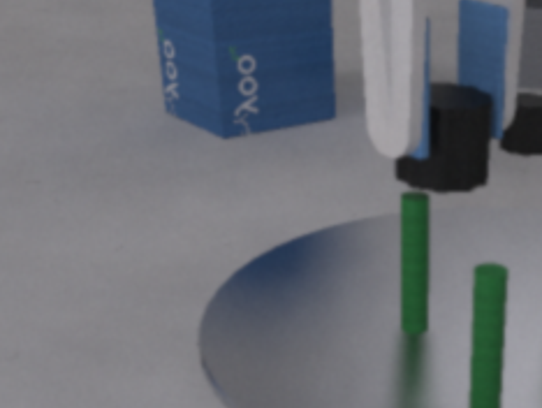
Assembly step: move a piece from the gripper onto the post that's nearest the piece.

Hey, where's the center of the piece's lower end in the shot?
(441, 176)
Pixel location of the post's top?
(415, 195)
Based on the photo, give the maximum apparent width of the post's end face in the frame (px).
30 px
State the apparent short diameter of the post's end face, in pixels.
10 px
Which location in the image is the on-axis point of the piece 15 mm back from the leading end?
(444, 108)
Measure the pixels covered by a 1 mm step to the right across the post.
4.6
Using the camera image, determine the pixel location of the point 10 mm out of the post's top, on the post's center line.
(415, 150)
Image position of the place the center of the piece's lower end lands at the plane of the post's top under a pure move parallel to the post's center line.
(441, 194)
